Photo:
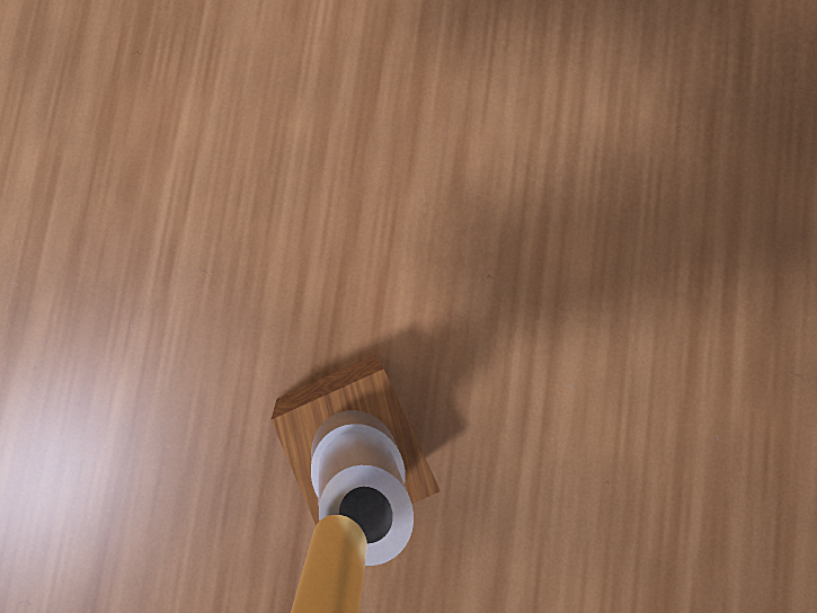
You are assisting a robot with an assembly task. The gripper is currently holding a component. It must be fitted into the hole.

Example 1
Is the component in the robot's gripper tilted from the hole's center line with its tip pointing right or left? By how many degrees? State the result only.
right, 10 degrees
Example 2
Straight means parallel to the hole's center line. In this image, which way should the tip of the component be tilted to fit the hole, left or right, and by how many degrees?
Left, 10 degrees
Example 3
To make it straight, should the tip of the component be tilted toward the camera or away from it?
The tip should be tilted 6° away from the camera.
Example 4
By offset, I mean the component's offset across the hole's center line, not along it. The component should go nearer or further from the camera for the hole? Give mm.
Nearer, 2.1 mm.
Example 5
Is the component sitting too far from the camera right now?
Yes
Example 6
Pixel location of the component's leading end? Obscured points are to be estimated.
[340, 537]
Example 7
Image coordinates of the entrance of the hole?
[365, 514]
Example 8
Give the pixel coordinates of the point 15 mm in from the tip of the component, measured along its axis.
[331, 584]
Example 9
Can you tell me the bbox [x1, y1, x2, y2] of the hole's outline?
[339, 486, 392, 543]
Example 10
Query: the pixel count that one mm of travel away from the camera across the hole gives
4.8
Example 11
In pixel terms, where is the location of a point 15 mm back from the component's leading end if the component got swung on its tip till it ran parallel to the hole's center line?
[343, 575]
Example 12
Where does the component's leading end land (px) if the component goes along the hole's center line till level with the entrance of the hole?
[339, 527]
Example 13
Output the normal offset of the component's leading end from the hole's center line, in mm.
6.6 mm
